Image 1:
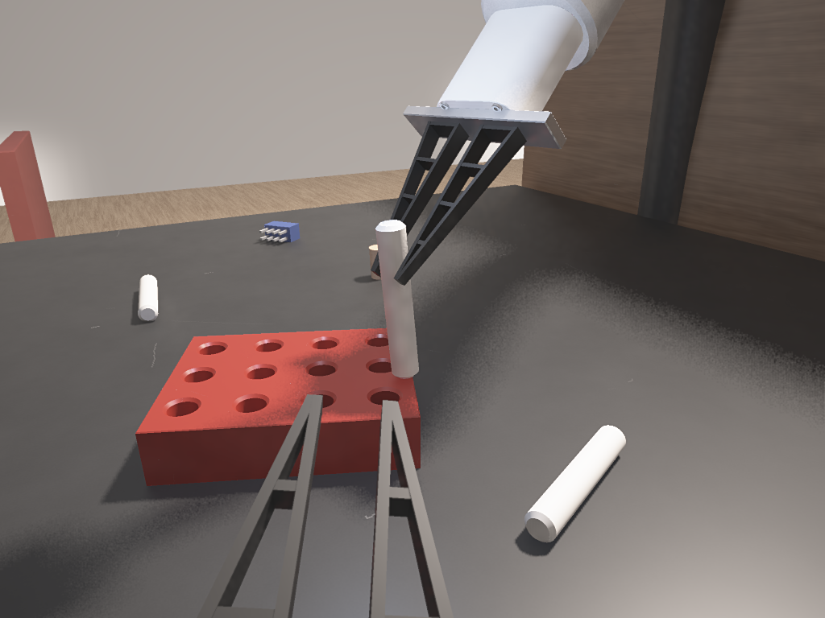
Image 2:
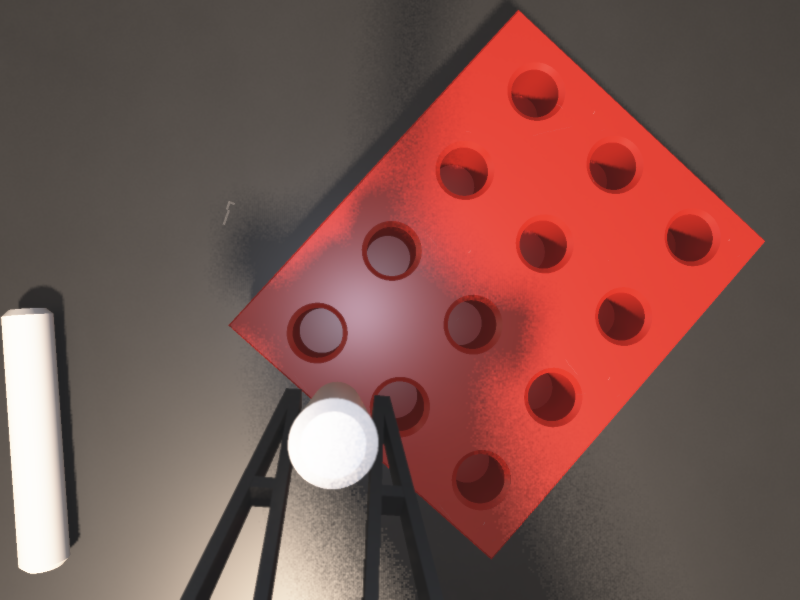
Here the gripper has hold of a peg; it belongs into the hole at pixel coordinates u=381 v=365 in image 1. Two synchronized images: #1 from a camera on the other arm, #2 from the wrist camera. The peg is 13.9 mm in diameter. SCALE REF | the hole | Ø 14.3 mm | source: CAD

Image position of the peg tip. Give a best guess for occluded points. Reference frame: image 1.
x=405, y=373
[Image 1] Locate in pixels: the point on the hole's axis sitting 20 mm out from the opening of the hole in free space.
x=380, y=331
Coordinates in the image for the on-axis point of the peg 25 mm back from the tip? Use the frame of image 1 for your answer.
x=401, y=329
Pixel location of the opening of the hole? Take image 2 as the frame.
x=399, y=407
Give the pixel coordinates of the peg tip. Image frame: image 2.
x=336, y=406
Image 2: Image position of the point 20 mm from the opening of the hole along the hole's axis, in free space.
x=405, y=419
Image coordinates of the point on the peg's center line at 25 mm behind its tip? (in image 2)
x=335, y=414
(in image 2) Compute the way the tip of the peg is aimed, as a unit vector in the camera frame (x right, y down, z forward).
[-0.10, 0.10, 0.99]
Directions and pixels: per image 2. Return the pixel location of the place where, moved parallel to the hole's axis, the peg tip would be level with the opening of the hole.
x=336, y=405
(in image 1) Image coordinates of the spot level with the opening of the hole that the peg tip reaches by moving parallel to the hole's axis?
x=405, y=376
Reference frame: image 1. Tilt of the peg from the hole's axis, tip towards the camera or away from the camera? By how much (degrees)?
2 degrees away
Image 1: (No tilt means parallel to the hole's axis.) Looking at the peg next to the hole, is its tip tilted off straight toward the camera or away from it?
Its tip is tilted off away from the camera.
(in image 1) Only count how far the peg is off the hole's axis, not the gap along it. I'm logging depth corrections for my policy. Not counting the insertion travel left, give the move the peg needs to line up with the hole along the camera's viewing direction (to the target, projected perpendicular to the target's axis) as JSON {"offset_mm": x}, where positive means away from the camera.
{"offset_mm": 13.2}
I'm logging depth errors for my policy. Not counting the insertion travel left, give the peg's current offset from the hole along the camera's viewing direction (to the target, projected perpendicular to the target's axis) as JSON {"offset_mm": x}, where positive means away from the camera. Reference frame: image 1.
{"offset_mm": -13.2}
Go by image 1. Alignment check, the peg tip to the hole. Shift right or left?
Left
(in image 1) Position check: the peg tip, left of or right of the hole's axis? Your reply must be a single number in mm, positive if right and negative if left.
12.3
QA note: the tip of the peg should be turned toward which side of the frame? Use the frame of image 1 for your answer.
Left
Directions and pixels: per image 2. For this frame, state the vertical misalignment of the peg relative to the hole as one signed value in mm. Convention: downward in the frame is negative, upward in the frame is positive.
+0.7 mm
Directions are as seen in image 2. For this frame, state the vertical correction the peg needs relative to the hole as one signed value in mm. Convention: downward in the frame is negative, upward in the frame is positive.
-0.7 mm
